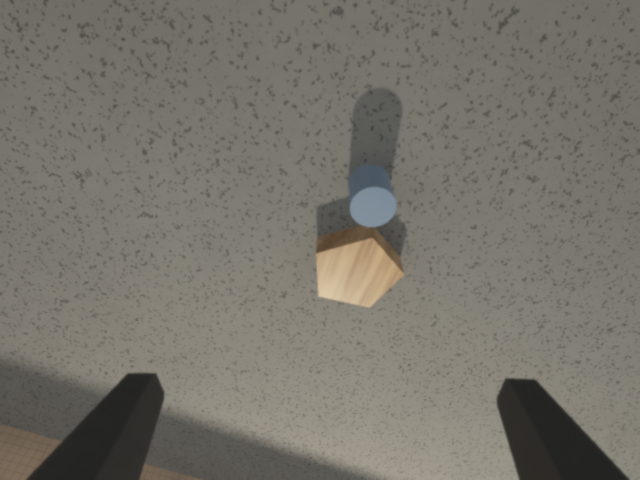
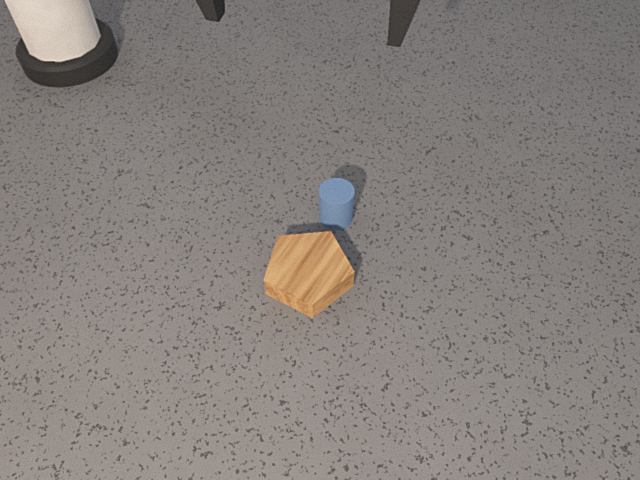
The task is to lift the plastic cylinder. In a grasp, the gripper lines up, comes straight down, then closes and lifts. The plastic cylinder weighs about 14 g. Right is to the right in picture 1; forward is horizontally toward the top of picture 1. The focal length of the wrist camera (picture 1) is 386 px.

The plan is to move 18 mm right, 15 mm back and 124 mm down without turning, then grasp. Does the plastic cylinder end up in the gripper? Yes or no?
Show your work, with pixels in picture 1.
Open fingertips: (275, 209) and (447, 209)
Their height above the table: 24 mm
Way in: clear.
The fingers overlap it by 5 mm from their tips.
Width at the pads: 25 mm
Once gripped, the pads press on it head-on.
Weight: about 14 g
Center of mass: (370, 195), 4 mm horizontally from the middle of where it's gripped
The pads can hold that.
Answer: Yes
